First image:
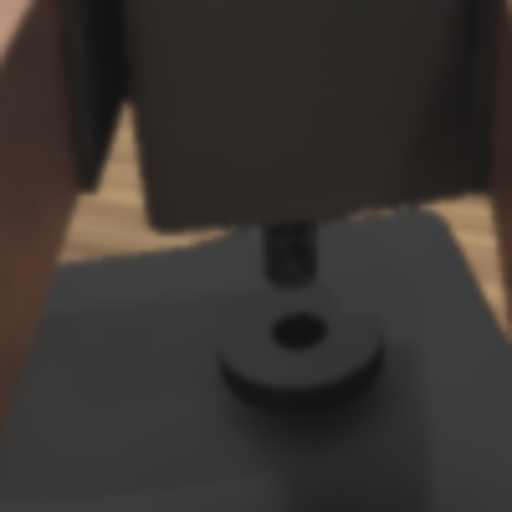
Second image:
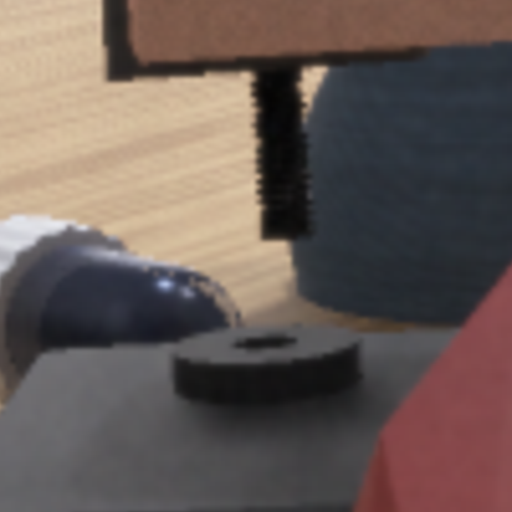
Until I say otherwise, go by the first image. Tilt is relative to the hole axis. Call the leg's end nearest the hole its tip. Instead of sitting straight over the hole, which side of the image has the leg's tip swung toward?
Left
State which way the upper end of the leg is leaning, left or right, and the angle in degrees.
Right, 3 degrees
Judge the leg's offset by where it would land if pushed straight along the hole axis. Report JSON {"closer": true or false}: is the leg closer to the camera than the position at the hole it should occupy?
{"closer": true}
